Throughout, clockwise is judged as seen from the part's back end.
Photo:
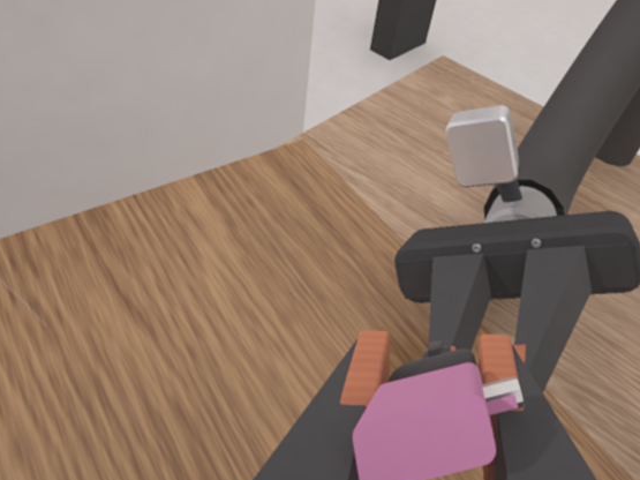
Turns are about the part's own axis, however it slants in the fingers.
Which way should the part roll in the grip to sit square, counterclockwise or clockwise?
Clockwise
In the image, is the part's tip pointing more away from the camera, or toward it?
Away
